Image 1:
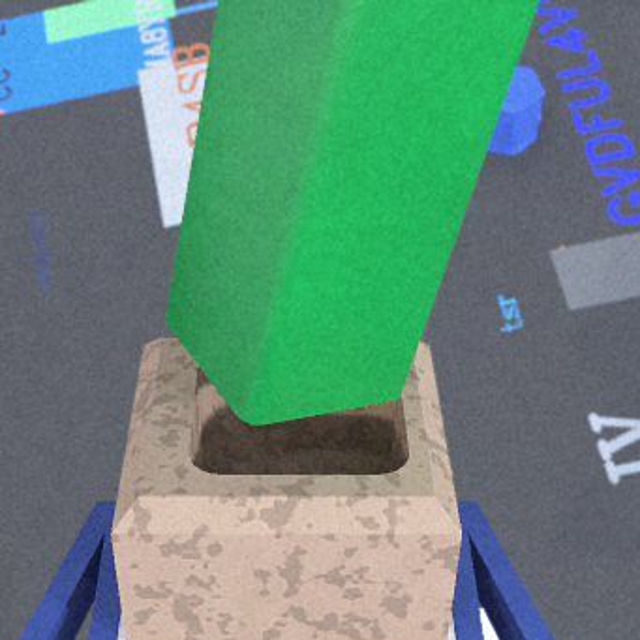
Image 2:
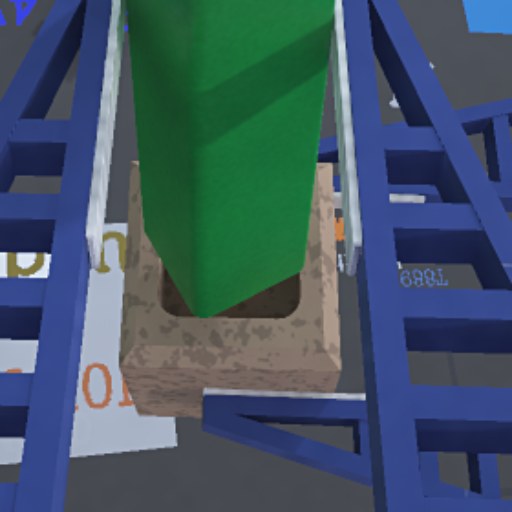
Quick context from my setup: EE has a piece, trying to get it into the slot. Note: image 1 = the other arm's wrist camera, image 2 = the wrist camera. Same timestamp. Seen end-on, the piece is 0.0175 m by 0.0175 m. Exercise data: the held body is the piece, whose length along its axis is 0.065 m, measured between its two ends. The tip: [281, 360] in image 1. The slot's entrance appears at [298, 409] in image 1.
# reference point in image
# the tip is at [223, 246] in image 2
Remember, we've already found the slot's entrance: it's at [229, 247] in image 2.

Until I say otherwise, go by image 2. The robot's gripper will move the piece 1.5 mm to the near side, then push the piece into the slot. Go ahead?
No. That move goes the wrong way. Tilt the piece's rear end 12° to the near side, pivoting on its tip. Roll it 30° clockwise, as seen from its rear end. Shift the piece 1.5 mm to the far side. Then guide it straight in.
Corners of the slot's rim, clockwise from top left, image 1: [199, 352], [396, 352], [412, 474], [186, 474]
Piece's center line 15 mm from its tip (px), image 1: [319, 214]
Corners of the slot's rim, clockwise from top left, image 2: [162, 180], [297, 182], [301, 319], [156, 316]
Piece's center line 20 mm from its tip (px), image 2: [224, 162]
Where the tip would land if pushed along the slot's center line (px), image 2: [223, 257]
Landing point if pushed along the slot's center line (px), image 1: [281, 404]
